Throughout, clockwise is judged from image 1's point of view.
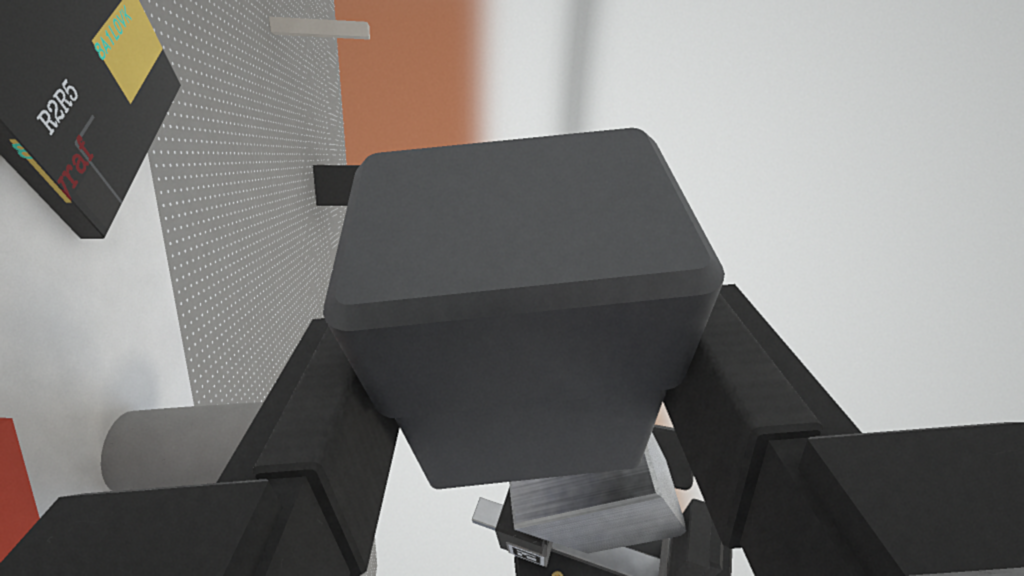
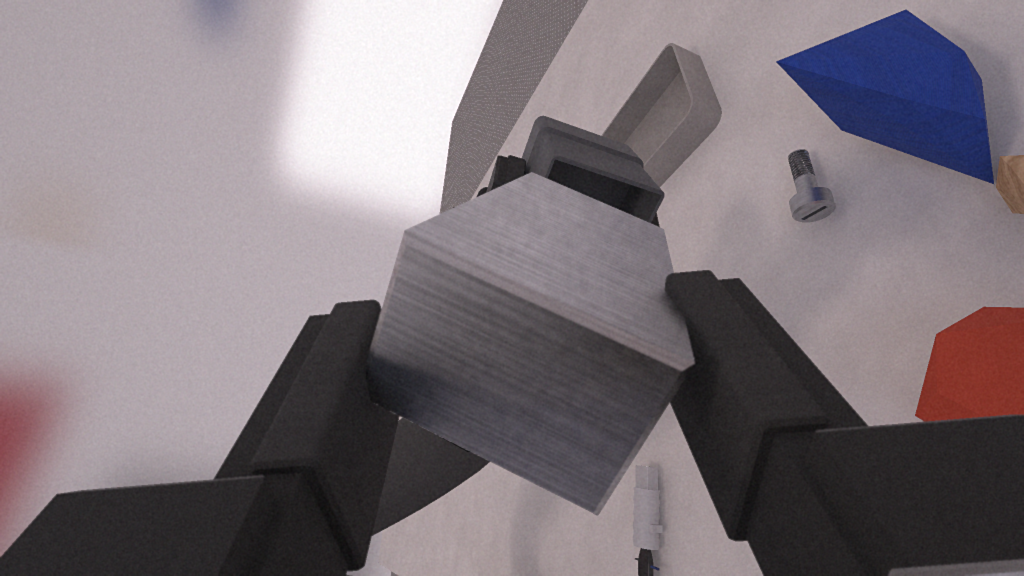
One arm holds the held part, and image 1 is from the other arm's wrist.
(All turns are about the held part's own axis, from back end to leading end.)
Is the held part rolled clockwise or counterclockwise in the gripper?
Counterclockwise

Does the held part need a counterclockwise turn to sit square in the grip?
No
